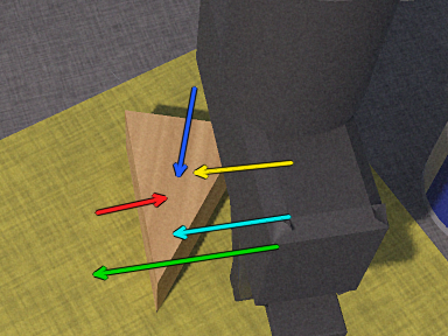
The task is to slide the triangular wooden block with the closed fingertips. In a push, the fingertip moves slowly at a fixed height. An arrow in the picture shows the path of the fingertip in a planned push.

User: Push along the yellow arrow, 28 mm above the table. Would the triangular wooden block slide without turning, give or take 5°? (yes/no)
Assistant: no
